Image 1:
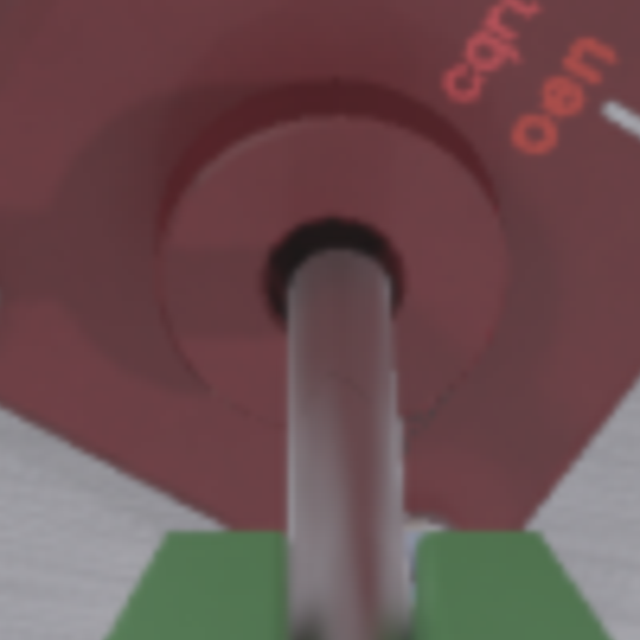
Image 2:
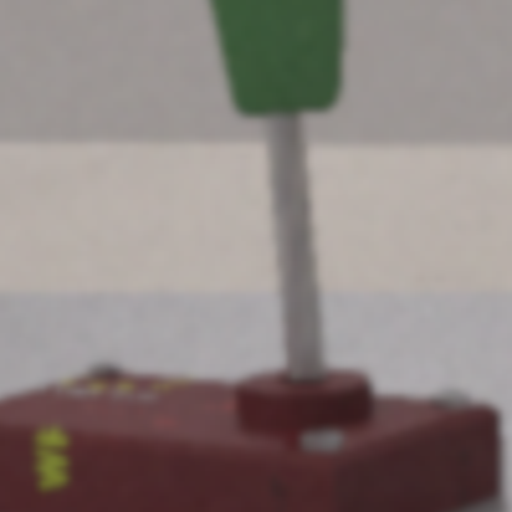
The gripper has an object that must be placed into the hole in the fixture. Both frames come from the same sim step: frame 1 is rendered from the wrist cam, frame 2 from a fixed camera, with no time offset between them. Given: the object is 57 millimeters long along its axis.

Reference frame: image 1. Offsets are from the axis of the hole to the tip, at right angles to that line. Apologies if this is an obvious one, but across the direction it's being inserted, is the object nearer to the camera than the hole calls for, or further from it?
further

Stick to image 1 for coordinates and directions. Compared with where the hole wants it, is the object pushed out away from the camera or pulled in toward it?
Pushed out

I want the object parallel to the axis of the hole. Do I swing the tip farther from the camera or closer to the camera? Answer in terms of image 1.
Closer
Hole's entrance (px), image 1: x=332, y=282
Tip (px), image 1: x=339, y=294
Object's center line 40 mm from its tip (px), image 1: x=351, y=636
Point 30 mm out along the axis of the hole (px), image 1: x=358, y=548
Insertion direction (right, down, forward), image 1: [-0.03, -0.52, 0.86]
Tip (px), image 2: x=307, y=376
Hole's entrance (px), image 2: x=303, y=379
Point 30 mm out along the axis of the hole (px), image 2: x=294, y=177
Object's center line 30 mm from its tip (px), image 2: x=288, y=176
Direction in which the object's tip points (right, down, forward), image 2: [0.09, 0.97, 0.22]
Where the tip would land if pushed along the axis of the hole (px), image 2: x=307, y=378
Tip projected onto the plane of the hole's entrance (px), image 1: x=339, y=292
